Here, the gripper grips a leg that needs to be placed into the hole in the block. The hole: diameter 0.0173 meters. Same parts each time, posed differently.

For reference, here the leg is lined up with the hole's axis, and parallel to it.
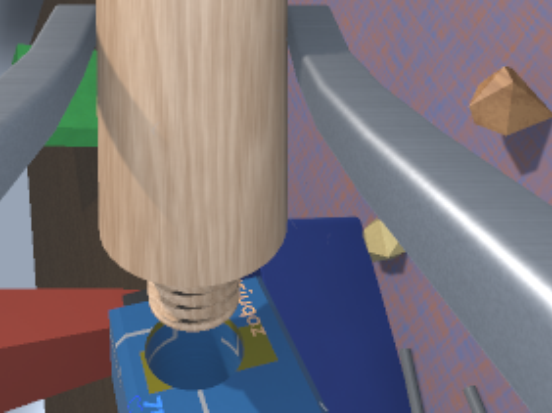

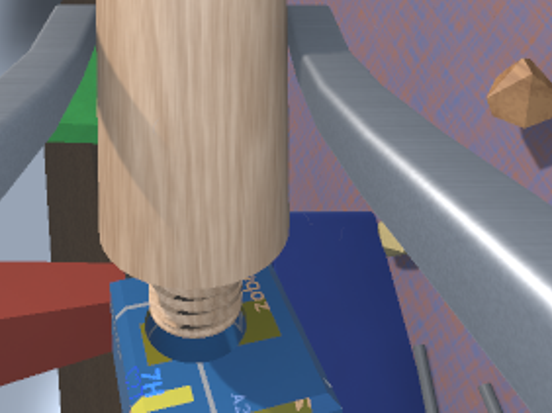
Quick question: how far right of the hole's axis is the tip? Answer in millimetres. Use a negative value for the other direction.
0

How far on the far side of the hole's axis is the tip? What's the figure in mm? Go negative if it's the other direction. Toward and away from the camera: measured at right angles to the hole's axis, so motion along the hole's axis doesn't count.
0

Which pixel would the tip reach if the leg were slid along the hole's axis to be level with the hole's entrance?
(195, 322)

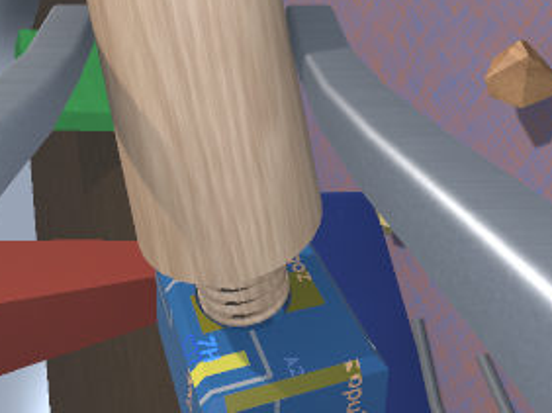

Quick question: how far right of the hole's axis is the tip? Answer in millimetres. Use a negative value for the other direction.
0

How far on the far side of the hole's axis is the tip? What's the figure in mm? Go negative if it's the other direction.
-4

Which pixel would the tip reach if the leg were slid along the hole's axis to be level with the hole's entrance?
(244, 310)

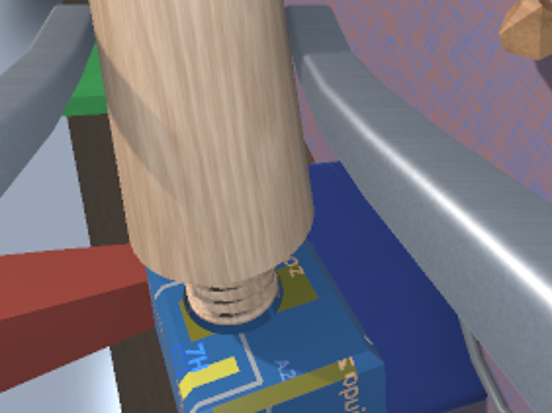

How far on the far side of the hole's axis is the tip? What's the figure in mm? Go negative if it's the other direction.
0

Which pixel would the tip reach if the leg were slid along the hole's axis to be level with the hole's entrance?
(233, 292)

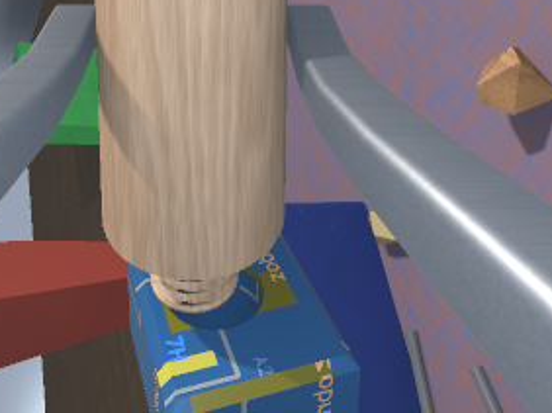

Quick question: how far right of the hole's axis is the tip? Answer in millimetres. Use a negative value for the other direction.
-3

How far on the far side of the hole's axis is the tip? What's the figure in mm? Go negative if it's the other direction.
2

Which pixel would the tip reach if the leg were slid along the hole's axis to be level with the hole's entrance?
(194, 281)

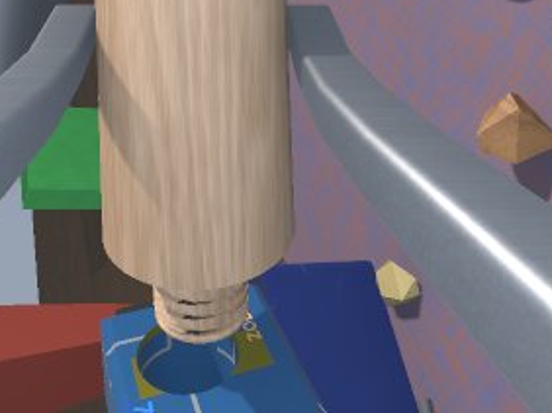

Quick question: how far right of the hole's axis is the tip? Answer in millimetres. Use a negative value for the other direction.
3

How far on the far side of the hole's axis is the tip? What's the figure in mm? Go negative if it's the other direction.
0

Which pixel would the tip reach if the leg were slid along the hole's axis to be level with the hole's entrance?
(203, 352)

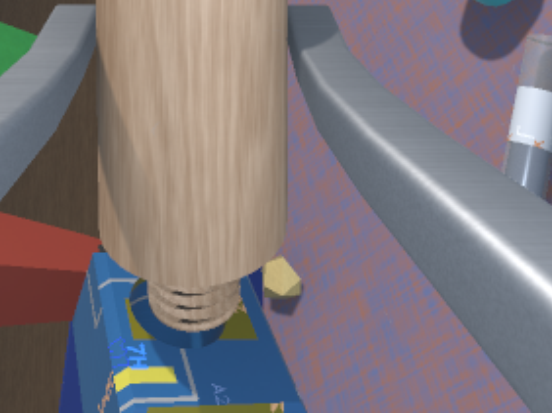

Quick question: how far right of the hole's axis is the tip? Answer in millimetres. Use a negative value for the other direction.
2

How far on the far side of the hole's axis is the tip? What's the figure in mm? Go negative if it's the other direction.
-1

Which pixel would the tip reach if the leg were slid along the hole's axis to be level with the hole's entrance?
(188, 314)

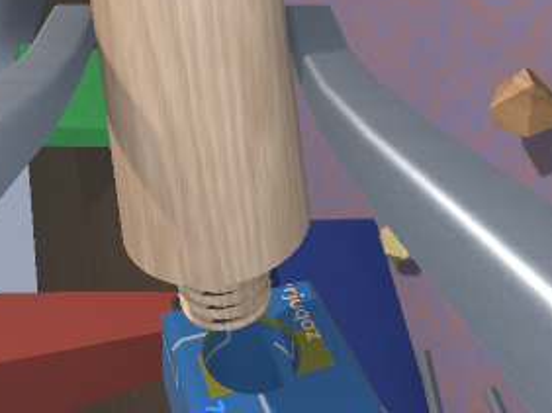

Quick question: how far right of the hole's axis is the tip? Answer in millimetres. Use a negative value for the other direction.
-4

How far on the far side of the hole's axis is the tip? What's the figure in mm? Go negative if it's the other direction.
-1

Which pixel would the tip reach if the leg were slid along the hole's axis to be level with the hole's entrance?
(225, 352)
